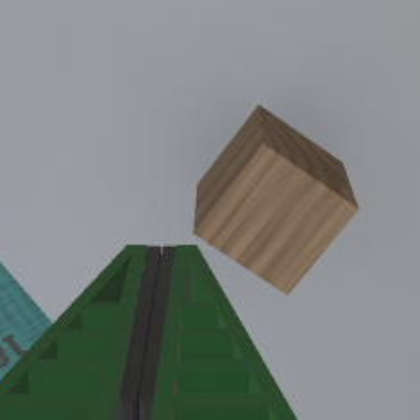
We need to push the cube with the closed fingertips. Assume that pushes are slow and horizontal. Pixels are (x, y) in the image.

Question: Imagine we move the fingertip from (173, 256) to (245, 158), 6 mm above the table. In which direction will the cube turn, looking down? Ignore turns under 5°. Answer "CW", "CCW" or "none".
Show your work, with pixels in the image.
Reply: In the image, it goes mostly up.
The center of mass is at (272, 195). Projected to the push's height, it's at (270, 181).
The push's line passes left of the center of mass.
Pushing up, left of the center of mass, turns it clockwise.
Answer: CW
